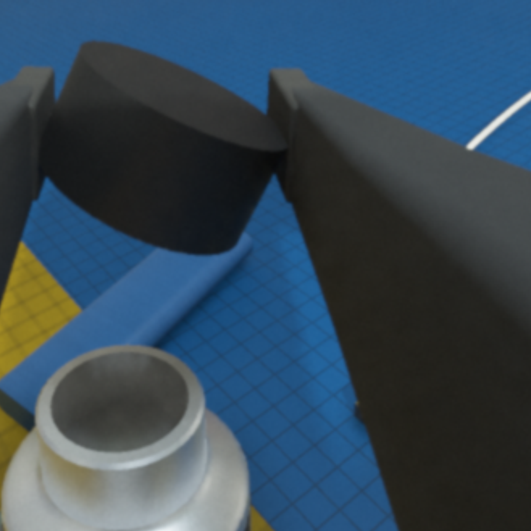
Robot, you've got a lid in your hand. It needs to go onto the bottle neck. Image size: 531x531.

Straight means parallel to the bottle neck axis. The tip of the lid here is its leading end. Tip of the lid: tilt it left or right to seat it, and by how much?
Right by 27.2°
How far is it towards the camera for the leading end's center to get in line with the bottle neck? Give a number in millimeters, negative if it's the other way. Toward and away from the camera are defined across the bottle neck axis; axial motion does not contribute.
-3.9
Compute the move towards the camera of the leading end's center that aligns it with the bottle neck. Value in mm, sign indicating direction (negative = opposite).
-3.9
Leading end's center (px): (139, 188)
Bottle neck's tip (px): (119, 397)
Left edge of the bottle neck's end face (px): (38, 404)
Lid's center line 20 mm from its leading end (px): (184, 93)
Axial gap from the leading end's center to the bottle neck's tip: 48.5 mm
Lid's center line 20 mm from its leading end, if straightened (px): (132, 84)
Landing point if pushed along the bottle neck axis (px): (152, 408)
